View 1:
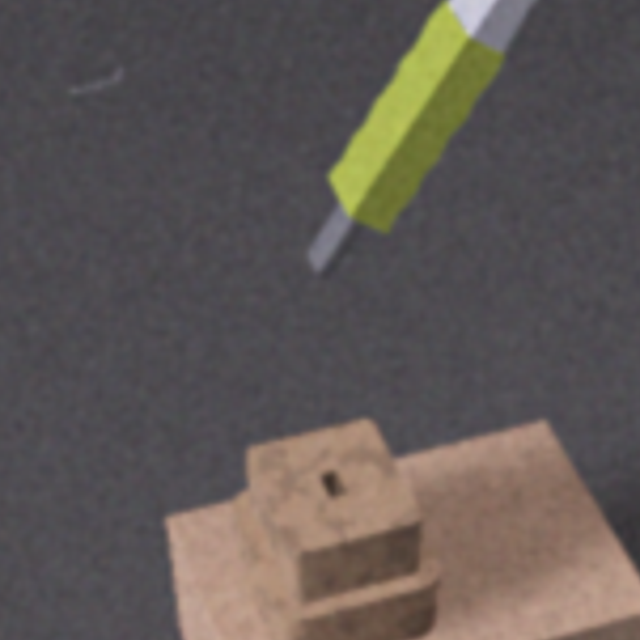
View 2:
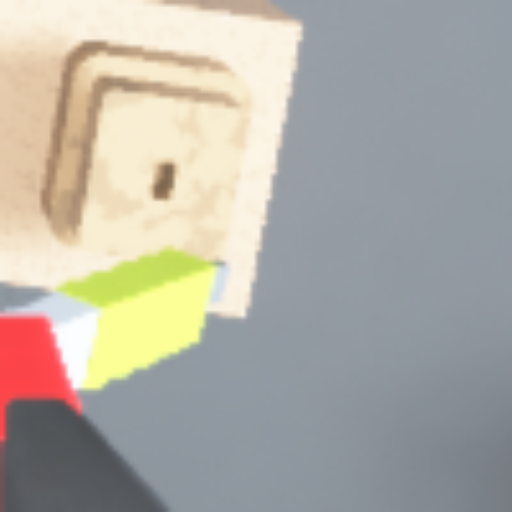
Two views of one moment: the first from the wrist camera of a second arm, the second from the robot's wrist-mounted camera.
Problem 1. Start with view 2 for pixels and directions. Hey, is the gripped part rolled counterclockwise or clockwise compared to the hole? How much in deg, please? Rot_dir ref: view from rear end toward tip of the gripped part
Hard to tell from this view: somewhere between 21° clockwise and 14° counterclockwise. I'd look again from closer, or from another side.
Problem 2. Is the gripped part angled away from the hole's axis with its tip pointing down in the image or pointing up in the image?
down
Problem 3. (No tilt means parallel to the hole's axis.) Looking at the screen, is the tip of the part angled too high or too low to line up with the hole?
Too low
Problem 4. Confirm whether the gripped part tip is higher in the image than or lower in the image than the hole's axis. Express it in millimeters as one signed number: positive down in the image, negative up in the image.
+1.7
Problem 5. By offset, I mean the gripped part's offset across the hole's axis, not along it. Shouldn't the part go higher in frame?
Yes
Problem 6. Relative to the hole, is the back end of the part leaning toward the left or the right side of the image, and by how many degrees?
Toward the left side, 34 degrees
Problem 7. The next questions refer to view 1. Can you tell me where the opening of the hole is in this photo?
[333, 484]
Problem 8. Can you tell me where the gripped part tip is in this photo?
[318, 265]
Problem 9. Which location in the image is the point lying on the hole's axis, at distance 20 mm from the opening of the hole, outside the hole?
[329, 339]
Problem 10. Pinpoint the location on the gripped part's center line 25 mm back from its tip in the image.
[465, 43]
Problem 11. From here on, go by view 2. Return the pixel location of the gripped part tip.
[218, 280]
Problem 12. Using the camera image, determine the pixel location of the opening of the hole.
[163, 180]
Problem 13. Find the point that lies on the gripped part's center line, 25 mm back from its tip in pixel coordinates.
[79, 334]
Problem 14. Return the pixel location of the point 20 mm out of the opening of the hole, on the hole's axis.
[200, 235]
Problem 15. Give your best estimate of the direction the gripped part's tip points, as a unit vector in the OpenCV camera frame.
[0.57, -0.06, 0.82]
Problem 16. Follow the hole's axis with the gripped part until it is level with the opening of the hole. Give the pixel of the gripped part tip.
[164, 197]
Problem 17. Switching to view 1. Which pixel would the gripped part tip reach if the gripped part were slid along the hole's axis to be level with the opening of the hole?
[324, 474]
